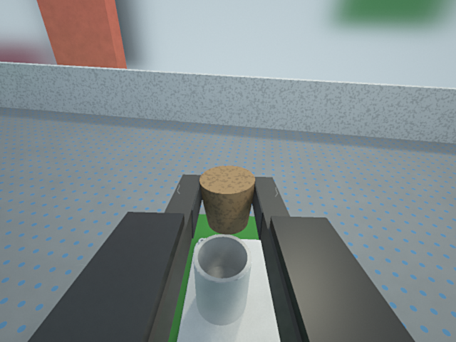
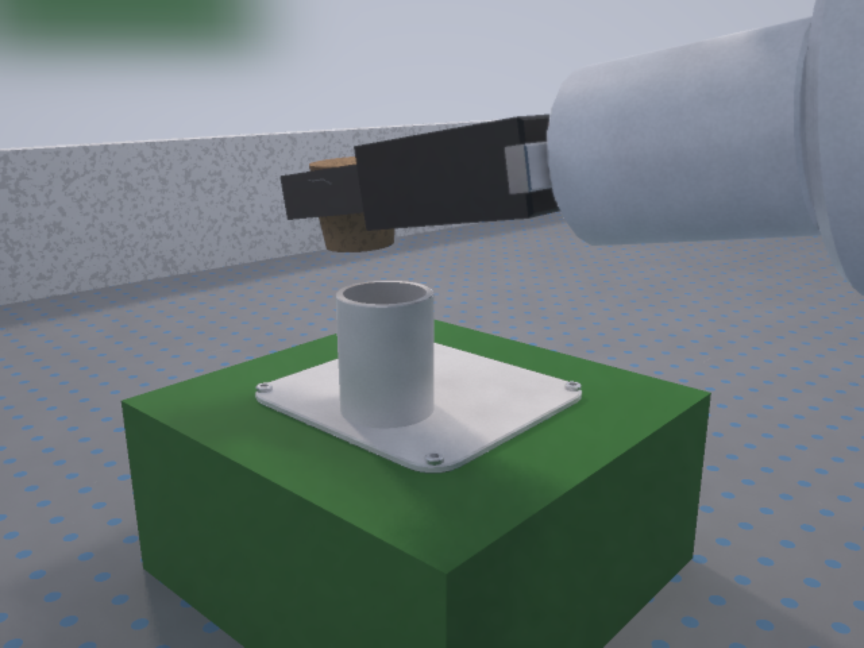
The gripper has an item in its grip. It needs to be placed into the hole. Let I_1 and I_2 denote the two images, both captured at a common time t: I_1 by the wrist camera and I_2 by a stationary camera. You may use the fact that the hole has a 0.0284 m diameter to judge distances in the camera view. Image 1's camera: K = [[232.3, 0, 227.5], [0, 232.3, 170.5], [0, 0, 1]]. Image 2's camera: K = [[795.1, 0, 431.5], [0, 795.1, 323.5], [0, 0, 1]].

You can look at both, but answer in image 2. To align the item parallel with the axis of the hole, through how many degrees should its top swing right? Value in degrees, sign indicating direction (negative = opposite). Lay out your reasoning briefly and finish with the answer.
Leading end at (360, 244)
20 mm back along its center line: (354, 187)
If it were straight, that would be at (358, 186)
The difference has a component of 3.6 px left
At about 2.96 px/mm, that's 3.6 / 2.96 = 1.2 mm
Its top leans asin(1.2 / 20) = 3° that way, so its leading end points right
Answer: 3

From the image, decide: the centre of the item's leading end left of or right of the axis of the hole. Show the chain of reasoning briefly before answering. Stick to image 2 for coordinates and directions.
Leading end at (360, 244), hole at (384, 292)
Gap along the axis ≈ 14.2 mm
Pushed straight in, it lands at (361, 284)
Its miss has a component of 23.1 px left
Scale that way ≈ 2.9 px/mm
Offset = 23.1 / 2.9 = 8.0 mm
Answer: Left

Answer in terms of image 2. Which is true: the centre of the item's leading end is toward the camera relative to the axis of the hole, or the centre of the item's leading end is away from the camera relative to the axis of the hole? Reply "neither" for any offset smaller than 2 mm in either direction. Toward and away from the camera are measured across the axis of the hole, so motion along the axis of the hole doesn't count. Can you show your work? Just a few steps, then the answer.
Image 2: leading end at (360, 244), hole at (384, 292)
Image 1: leading end at (227, 220), hole at (222, 255)
Let g be the gap along the axis, d the offset away from image 2's camera, and s the offset to the right in image 2
s ≈ -8.0 mm
In image 2 it looks 16.7 mm out along the axis: 0.96 g + 0.26 d = 16.7
In image 1 it looks 2.4 mm across the axis (right is positive): 0.7 d + 0.71 s = 2.4
Solving: g = 14.3 mm, d = 11.5 mm
Answer: Away
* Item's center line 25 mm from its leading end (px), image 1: (227, 184)
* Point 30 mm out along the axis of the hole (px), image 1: (223, 216)
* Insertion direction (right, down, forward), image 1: [-0.03, 0.85, 0.52]
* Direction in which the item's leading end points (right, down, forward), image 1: [0.01, 0.88, 0.48]
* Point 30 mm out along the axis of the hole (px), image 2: (382, 204)
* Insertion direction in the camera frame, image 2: [0.00, 0.95, 0.30]
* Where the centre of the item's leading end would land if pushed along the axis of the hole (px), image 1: (227, 237)
